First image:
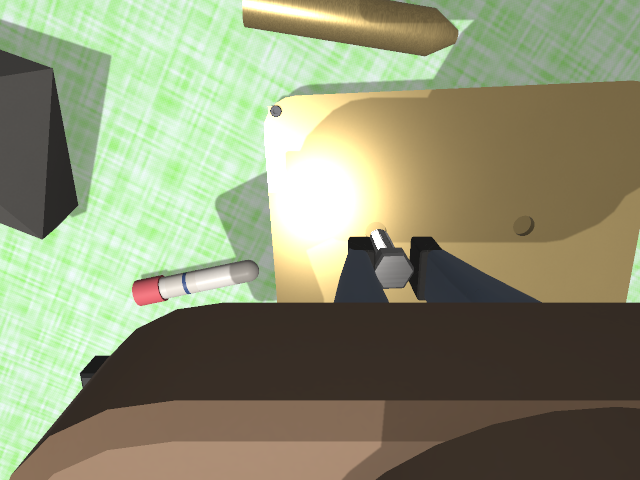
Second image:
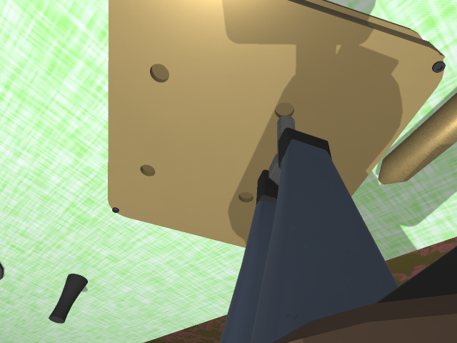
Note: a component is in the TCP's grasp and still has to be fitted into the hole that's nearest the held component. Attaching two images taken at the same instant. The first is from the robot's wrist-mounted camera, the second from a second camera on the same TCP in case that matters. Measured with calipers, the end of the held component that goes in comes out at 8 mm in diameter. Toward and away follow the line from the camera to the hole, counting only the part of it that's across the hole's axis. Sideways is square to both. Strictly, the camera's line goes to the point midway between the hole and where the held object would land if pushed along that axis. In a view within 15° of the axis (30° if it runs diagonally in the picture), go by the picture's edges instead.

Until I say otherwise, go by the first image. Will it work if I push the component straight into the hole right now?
Yes. It's lined up and straight, so guide it straight in.
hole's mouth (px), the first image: [375, 231]
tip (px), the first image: [379, 238]
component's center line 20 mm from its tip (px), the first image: [386, 254]
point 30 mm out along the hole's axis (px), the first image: [386, 255]
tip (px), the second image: [285, 122]
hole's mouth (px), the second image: [284, 110]
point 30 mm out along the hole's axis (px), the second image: [286, 148]
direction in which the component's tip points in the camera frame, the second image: [0.11, -0.65, 0.75]
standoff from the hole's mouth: 10 mm
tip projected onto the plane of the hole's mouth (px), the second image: [285, 111]
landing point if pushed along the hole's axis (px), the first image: [375, 231]
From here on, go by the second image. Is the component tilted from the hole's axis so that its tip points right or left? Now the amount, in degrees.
Unclear from this view: somewhere between 19° left and 9° right. I'd look again from closer, or from another side.
